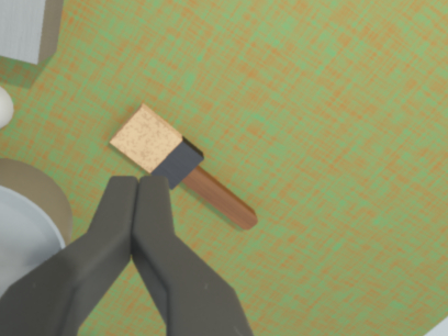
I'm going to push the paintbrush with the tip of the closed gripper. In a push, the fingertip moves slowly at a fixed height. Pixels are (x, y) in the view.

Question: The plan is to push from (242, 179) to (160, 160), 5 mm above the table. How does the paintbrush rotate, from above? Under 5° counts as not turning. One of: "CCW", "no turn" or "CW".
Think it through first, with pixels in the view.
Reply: In the view, it goes mostly left.
The center of mass is at (182, 167).
The push's line passes through the center of mass.
Pushing left, through the center of mass, slides it with almost no turn.
Answer: no turn
